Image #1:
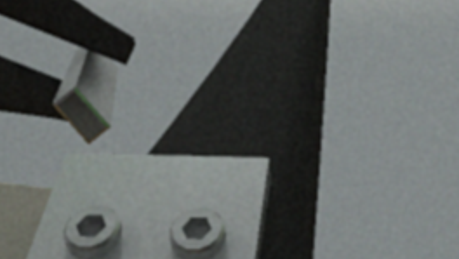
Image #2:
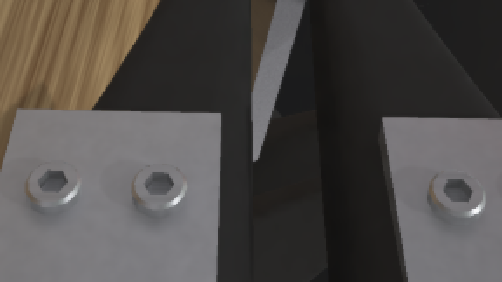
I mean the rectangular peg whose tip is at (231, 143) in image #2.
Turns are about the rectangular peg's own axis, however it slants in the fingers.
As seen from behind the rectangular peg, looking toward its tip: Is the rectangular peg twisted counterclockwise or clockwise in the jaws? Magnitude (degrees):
27° counterclockwise
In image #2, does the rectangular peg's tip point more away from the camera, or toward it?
away
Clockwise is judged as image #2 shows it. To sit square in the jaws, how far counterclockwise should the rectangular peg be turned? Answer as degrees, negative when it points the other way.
-27
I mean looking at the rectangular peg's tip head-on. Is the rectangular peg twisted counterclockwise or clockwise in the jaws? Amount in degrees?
27° clockwise
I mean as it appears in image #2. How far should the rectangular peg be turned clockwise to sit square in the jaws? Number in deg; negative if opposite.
+27
